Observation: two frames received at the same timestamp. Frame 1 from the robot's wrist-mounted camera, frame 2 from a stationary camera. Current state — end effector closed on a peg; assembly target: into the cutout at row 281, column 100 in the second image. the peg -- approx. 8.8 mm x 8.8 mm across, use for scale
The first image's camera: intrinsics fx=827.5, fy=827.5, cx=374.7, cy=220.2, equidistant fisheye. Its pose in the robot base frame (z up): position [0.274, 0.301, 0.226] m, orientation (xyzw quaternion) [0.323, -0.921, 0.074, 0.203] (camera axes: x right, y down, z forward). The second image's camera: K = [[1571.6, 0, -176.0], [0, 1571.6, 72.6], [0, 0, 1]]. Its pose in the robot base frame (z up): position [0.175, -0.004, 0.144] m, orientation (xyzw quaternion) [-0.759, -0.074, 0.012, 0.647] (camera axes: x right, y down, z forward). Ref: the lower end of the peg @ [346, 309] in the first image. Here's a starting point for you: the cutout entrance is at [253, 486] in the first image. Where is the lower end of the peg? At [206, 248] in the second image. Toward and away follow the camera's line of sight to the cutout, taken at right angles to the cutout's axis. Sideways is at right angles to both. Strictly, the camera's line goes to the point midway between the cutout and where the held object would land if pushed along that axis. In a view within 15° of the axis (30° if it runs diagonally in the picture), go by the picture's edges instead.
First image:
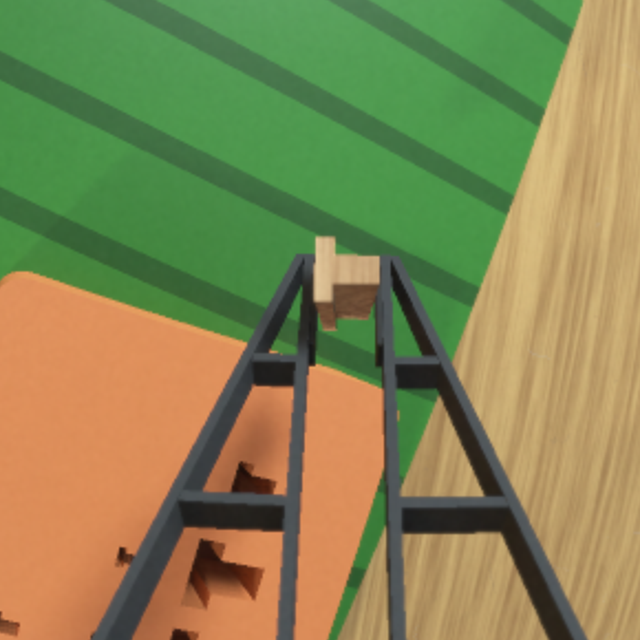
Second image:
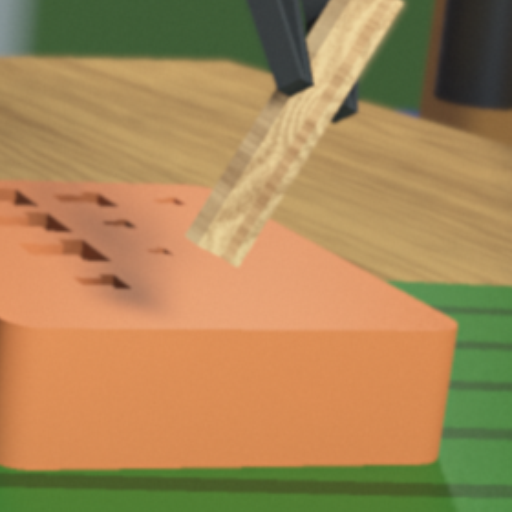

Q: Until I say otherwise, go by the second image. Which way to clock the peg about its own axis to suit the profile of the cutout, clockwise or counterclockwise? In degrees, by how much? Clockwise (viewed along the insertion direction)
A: 15° clockwise

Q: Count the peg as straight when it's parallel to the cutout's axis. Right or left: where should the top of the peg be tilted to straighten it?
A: left

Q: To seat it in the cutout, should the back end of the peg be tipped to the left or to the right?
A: left

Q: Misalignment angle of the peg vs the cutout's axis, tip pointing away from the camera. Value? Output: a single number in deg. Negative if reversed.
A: -8

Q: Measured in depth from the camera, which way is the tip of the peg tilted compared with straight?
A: Toward the camera

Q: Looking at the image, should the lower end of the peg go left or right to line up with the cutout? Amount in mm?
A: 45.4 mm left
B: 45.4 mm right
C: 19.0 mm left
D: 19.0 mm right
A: C

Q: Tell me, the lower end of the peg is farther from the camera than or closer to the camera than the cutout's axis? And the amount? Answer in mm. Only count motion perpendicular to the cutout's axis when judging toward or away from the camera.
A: 39.6 mm closer
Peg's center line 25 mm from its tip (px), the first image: [346, 294]
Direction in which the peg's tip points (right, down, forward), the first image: [-0.04, 0.21, 0.98]
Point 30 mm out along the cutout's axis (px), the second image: [116, 139]
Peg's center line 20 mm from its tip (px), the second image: [266, 152]
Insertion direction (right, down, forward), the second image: [-0.08, 0.98, 0.16]
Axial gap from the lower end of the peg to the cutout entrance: 19.9 mm
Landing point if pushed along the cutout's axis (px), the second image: [193, 355]
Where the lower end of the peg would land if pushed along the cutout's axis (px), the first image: [311, 301]

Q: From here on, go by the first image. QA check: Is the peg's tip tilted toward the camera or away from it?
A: The tip is tilted 25° away from the camera.

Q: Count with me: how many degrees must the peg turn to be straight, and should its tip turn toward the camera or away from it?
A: 25 degrees, toward the camera.
